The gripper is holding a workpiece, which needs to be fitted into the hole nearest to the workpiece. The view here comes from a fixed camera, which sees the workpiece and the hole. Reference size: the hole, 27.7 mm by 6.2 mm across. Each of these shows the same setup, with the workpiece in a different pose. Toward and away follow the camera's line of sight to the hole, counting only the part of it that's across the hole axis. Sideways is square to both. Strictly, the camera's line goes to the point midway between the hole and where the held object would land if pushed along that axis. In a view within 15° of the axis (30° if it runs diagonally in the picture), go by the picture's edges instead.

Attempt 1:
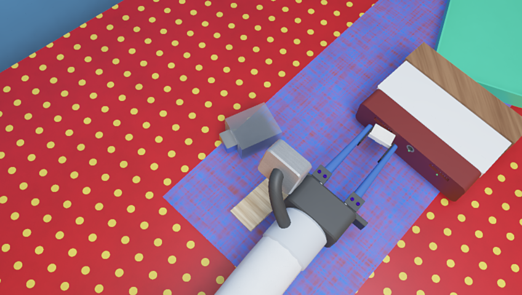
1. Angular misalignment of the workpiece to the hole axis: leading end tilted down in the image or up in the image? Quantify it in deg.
14 deg up

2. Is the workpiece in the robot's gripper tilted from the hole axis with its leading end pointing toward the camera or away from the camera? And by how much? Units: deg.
8 deg away

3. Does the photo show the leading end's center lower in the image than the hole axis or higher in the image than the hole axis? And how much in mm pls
6 mm lower

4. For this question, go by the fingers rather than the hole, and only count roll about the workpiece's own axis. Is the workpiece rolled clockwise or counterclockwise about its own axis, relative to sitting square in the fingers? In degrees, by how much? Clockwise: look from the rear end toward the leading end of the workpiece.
0 deg

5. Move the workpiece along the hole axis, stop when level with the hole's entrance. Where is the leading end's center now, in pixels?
(387, 128)

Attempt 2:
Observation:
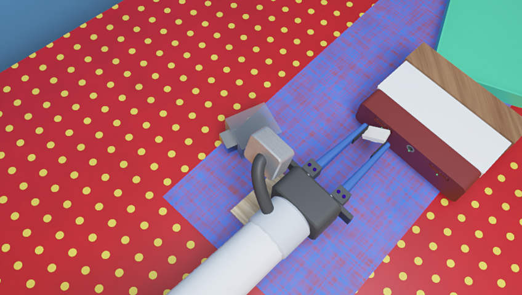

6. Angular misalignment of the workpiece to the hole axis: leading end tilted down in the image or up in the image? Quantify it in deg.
12 deg up

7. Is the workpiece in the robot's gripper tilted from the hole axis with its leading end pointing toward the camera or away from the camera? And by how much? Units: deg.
9 deg away

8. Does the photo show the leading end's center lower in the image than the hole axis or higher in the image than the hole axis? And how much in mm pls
1 mm lower

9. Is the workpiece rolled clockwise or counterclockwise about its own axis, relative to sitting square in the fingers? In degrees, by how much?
27 deg counterclockwise

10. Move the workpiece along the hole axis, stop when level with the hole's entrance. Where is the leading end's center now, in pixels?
(382, 126)

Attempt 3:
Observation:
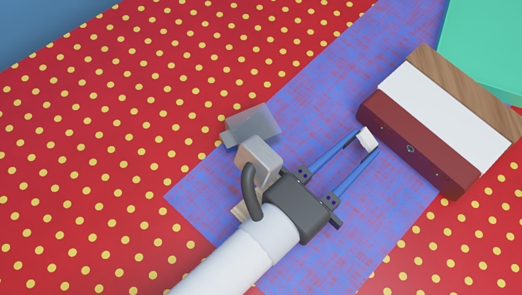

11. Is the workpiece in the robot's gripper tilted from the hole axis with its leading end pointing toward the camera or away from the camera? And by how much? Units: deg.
18 deg away

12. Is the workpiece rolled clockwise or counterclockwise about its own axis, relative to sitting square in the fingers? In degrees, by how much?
26 deg clockwise

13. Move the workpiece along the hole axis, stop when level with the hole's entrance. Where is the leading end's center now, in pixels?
(379, 127)

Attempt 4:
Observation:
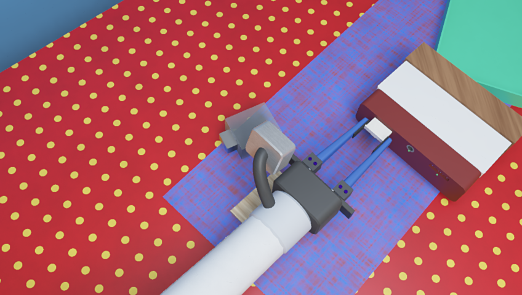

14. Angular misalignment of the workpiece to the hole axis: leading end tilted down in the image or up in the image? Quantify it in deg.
0 deg

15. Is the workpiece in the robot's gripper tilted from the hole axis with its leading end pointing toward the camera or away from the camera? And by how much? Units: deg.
0 deg

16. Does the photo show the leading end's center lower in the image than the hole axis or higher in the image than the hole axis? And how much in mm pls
0 mm

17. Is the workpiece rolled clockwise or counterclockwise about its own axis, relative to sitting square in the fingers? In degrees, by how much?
0 deg

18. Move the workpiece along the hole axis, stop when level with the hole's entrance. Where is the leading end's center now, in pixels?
(383, 125)

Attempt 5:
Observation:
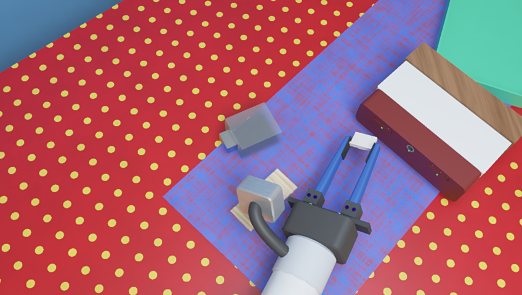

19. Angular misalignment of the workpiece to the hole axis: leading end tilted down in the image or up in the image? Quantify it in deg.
19 deg up

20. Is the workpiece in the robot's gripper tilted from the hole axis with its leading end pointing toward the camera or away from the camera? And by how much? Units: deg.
3 deg away

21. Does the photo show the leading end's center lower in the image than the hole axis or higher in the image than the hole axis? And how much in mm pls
5 mm higher

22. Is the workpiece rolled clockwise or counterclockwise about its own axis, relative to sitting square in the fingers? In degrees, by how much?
2 deg clockwise

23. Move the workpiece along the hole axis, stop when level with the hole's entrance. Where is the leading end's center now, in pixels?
(378, 124)

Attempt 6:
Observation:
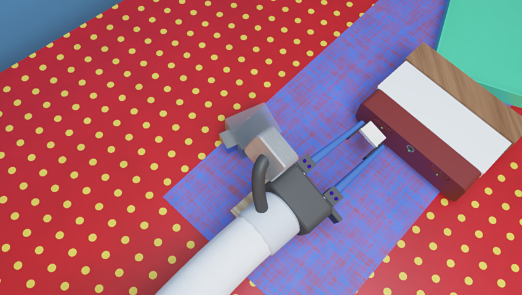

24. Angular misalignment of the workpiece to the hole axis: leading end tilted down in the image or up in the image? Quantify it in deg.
2 deg down

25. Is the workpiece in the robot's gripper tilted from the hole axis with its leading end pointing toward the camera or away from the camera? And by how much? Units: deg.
1 deg toward

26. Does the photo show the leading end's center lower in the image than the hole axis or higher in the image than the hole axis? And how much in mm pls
0 mm

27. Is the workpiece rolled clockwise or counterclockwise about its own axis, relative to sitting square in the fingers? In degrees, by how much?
4 deg counterclockwise

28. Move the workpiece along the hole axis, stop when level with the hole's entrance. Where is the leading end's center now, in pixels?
(383, 124)

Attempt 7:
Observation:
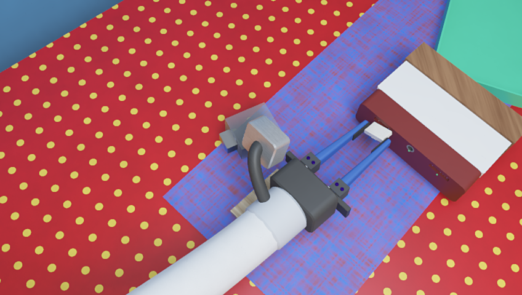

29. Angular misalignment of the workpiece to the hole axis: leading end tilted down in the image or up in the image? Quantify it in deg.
2 deg down

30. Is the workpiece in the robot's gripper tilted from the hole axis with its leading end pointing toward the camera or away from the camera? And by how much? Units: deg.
0 deg

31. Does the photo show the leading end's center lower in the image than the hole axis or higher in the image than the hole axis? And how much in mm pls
2 mm lower

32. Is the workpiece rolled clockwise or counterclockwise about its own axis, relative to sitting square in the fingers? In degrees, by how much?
17 deg counterclockwise

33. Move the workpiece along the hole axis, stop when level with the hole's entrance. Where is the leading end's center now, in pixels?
(383, 127)

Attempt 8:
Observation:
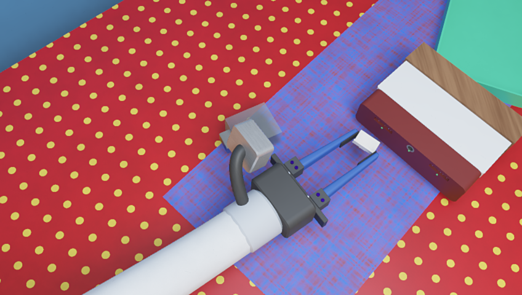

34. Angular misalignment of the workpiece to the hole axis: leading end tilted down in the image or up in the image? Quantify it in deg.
13 deg up

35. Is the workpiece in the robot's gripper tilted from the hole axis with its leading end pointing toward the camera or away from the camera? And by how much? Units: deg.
3 deg away

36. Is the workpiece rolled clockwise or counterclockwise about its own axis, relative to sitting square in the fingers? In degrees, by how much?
8 deg clockwise

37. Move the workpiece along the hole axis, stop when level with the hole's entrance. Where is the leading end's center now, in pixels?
(381, 125)
